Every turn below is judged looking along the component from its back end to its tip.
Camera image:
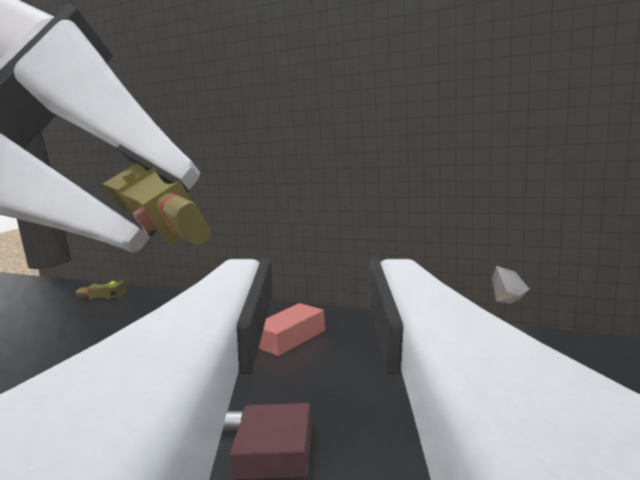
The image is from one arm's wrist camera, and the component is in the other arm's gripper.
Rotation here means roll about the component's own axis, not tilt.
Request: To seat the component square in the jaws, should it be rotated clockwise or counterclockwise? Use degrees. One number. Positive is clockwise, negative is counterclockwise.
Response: 17

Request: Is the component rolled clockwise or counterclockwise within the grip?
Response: Counterclockwise
